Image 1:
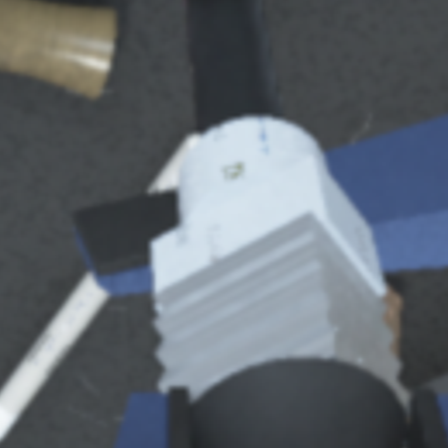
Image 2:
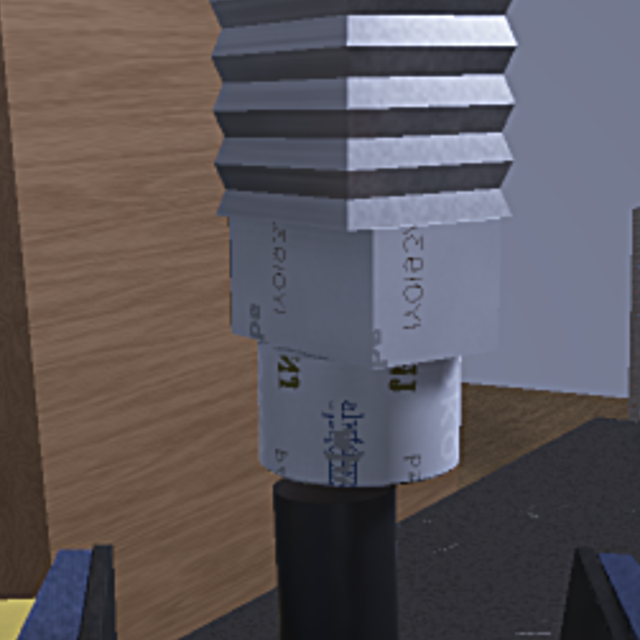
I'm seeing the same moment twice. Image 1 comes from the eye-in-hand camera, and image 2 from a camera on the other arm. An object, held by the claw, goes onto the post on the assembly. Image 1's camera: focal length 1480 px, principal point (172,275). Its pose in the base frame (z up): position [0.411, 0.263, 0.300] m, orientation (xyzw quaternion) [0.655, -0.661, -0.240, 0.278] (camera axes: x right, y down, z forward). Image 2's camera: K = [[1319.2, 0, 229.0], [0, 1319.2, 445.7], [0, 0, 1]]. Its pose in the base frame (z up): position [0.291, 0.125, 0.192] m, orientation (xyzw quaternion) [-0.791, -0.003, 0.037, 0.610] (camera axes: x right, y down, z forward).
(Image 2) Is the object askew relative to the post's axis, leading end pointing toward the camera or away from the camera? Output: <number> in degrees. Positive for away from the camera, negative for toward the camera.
0.0
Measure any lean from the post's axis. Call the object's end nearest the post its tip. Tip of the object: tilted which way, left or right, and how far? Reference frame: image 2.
1.7° to the left
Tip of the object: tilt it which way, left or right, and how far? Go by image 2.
1.7° to the right
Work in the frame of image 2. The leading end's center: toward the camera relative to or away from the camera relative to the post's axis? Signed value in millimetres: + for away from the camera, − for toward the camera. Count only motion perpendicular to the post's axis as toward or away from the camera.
-0.1
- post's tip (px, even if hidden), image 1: (248,180)
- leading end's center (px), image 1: (251,178)
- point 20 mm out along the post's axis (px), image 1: (264,290)
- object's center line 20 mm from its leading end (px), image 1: (268,285)
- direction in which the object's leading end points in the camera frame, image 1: [-0.05, -0.66, 0.75]
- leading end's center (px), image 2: (358,459)
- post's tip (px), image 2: (333,485)
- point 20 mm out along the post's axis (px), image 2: (326,272)
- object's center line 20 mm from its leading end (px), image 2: (358,243)
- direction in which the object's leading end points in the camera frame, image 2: [0.03, 0.97, 0.25]
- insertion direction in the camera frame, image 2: [0.05, 0.97, 0.25]
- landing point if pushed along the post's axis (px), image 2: (359,484)
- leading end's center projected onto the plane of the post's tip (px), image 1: (250,166)
